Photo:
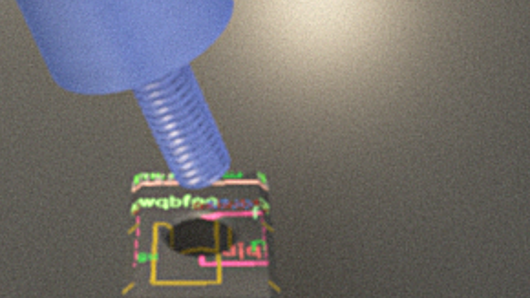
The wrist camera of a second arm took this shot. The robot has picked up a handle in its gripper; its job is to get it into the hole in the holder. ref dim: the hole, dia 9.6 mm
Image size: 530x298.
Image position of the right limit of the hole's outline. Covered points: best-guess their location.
(234, 232)
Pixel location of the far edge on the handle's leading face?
(201, 152)
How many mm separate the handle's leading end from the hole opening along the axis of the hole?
11.6 mm
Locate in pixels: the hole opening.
(200, 233)
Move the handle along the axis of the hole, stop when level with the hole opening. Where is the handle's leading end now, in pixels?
(203, 241)
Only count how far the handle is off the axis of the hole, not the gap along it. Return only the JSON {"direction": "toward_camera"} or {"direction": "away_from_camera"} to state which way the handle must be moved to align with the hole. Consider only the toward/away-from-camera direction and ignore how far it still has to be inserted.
{"direction": "away_from_camera"}
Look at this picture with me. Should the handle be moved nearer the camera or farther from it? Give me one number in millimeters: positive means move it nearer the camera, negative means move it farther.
-1.9 mm
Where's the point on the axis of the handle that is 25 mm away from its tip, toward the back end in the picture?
(132, 15)
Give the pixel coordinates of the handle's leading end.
(203, 169)
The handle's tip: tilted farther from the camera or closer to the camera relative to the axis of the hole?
farther
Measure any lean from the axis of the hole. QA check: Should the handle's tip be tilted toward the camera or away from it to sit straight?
The tip should be tilted 6° toward the camera.
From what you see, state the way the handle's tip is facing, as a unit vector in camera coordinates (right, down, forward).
[0.34, 0.77, 0.53]
